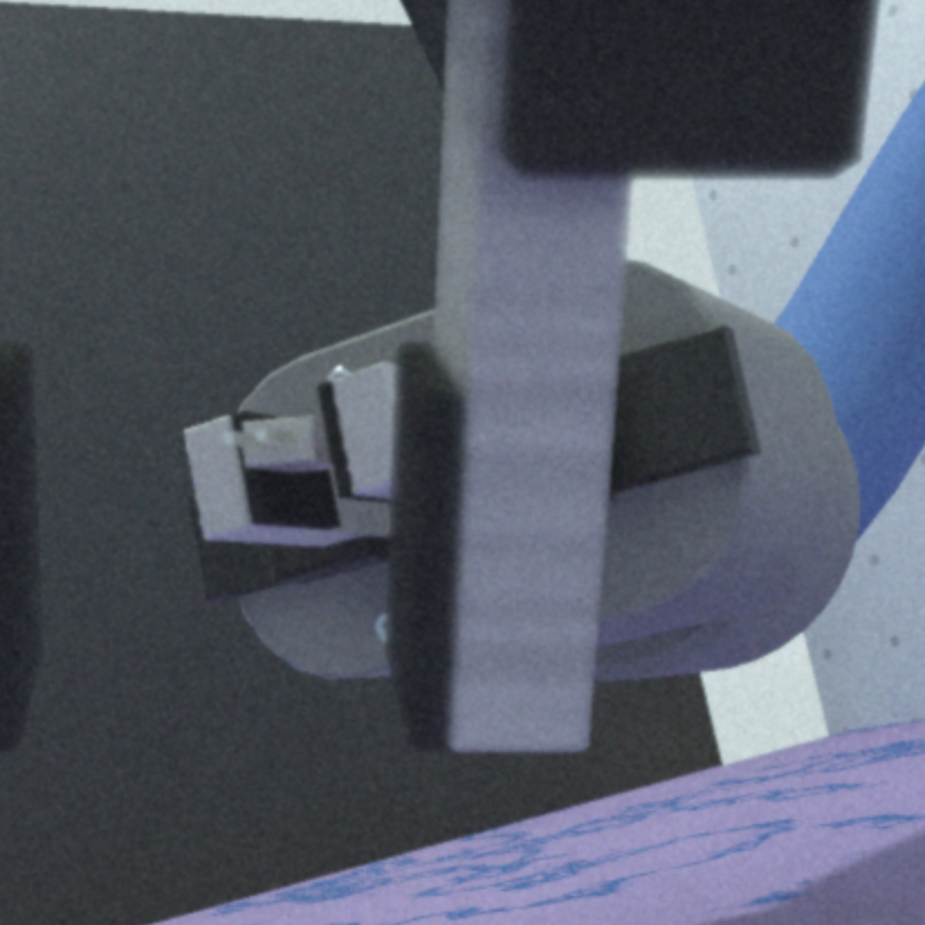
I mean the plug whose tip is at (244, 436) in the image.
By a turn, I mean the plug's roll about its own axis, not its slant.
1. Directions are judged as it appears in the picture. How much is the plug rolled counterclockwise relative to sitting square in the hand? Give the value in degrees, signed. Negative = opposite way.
-11
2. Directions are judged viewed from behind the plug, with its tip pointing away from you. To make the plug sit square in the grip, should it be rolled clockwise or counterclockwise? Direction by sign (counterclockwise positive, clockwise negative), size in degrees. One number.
-11
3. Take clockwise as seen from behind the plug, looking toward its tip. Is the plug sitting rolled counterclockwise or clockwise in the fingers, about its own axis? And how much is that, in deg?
Counterclockwise, 11°
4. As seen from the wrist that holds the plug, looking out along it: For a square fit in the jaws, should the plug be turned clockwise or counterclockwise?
Clockwise
